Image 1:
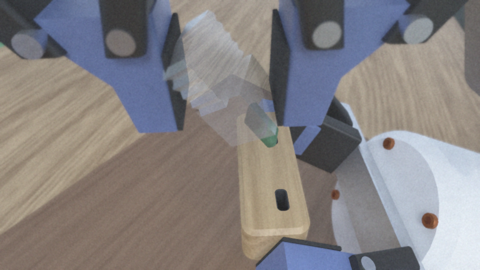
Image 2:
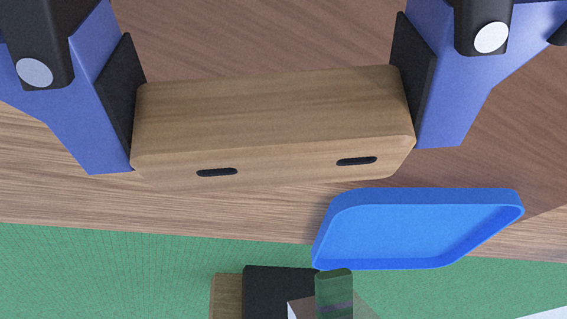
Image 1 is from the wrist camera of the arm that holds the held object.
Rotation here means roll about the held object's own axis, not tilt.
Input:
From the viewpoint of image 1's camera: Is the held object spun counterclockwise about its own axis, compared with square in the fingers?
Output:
No
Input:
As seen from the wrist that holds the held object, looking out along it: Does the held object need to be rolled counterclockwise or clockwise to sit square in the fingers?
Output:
Counterclockwise
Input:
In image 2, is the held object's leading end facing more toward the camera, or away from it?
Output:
Toward
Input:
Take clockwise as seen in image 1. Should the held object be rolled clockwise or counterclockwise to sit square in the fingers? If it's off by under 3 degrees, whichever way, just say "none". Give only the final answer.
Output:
Counterclockwise
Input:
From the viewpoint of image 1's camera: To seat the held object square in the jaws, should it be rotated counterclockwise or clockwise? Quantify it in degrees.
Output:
17 degrees counterclockwise
